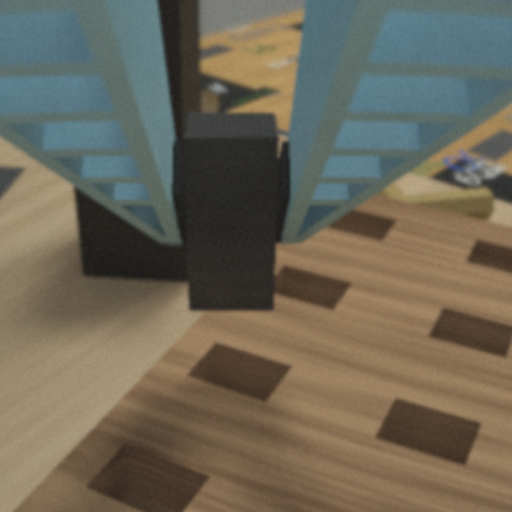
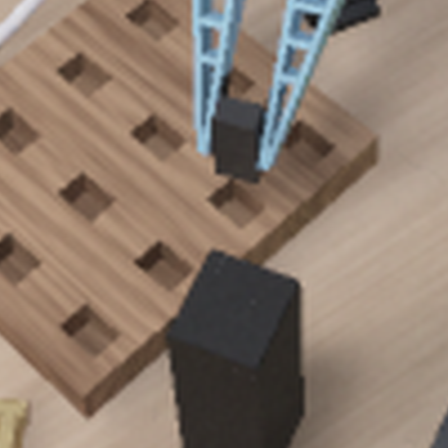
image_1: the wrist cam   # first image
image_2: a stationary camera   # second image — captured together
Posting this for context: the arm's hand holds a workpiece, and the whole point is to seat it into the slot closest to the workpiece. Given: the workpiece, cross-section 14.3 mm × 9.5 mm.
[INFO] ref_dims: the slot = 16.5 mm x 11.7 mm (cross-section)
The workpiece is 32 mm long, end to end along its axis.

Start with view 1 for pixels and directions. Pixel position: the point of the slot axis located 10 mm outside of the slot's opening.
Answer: (240, 327)
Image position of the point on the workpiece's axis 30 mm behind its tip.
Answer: (231, 135)
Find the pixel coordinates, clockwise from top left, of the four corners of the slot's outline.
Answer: (215, 342), (292, 366), (265, 402), (185, 375)
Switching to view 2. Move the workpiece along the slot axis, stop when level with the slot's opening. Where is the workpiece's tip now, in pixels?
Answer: (243, 198)
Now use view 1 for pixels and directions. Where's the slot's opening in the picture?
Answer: (239, 370)
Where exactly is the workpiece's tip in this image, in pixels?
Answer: (231, 296)
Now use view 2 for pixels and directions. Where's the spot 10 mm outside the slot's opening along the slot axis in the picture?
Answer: (235, 187)
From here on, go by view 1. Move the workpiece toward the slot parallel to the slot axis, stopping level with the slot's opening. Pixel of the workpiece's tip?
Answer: (231, 379)
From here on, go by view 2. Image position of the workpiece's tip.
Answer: (241, 168)
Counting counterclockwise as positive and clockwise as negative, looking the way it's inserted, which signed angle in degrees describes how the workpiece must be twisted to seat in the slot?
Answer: -28°
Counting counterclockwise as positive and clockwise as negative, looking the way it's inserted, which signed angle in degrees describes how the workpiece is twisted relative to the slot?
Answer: 28°
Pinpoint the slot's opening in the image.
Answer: (236, 203)
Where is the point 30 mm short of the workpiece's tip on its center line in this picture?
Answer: (237, 115)
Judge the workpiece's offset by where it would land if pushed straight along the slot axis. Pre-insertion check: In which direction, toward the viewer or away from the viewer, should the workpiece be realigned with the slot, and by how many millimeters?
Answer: Toward the viewer, 2 mm
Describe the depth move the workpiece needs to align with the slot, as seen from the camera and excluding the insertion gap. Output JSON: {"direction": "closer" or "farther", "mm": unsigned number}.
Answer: {"direction": "closer", "mm": 2}
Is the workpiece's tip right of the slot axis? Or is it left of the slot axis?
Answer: right
